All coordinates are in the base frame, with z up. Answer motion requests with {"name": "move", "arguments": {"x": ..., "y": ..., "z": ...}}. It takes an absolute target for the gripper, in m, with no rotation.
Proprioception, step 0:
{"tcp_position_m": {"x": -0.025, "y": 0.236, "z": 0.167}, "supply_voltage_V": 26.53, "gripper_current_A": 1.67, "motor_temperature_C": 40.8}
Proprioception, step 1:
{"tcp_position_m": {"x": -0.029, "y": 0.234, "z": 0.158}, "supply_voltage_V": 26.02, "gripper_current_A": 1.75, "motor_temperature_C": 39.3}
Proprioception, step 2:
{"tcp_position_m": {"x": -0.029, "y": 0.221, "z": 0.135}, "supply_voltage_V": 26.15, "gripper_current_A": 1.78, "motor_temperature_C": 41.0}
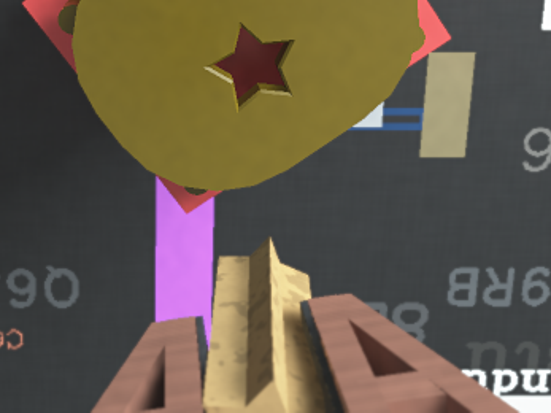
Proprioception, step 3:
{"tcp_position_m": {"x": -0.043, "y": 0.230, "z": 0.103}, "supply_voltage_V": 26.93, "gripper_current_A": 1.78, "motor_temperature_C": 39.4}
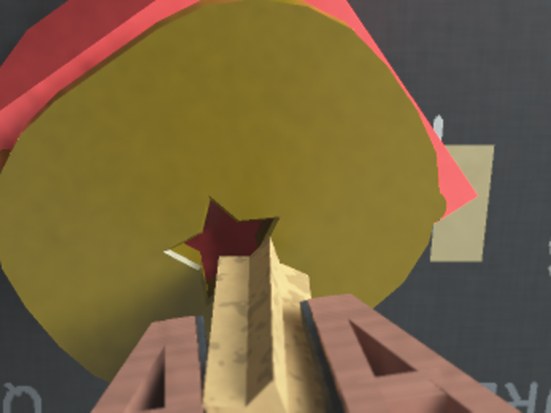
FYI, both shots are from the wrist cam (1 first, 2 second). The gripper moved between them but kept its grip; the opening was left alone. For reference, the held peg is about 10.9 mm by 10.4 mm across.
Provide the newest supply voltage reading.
26.93 V
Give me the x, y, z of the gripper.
{"x": -0.043, "y": 0.230, "z": 0.103}
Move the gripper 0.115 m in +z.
{"name": "move", "arguments": {"x": -0.043, "y": 0.230, "z": 0.218}}
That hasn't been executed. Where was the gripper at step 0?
{"x": -0.025, "y": 0.236, "z": 0.167}
